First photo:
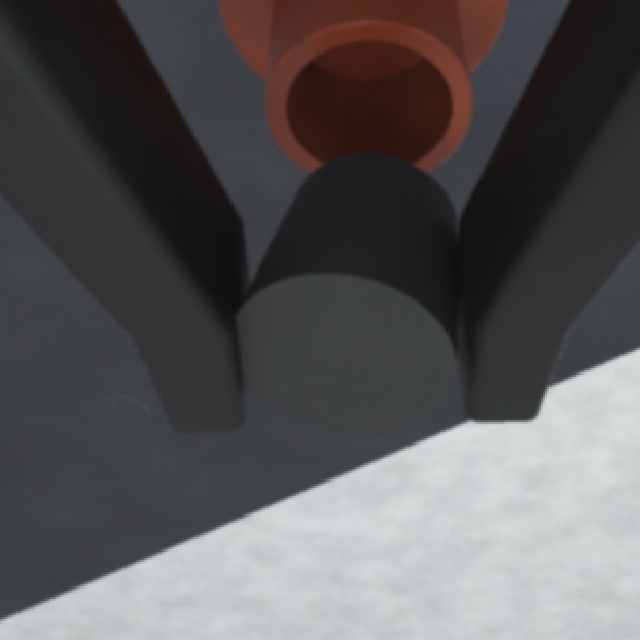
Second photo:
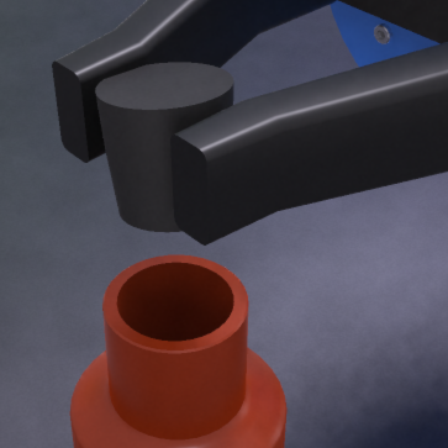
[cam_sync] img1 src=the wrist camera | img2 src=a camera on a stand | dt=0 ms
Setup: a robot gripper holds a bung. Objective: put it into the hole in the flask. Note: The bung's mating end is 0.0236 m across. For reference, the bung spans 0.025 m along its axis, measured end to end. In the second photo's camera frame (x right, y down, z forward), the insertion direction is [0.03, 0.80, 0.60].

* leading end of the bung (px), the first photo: (375, 222)
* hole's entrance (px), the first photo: (369, 110)
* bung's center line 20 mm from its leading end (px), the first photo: (349, 331)
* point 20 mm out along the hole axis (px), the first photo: (373, 203)
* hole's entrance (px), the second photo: (175, 300)
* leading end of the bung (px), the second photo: (174, 206)
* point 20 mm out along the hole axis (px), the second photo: (173, 222)
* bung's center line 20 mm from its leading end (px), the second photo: (166, 108)
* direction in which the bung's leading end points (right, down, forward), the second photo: [0.08, 0.89, 0.44]
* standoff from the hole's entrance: 24 mm
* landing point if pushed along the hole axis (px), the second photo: (176, 299)
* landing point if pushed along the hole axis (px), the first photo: (370, 109)

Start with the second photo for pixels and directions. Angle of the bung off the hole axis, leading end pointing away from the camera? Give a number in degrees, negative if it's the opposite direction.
-11

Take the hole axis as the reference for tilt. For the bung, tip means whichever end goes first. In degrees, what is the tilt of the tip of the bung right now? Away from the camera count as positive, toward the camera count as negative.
-11°

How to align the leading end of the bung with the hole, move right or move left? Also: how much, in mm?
0 mm

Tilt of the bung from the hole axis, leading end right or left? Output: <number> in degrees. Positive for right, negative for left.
3

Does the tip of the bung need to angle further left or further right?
Further left
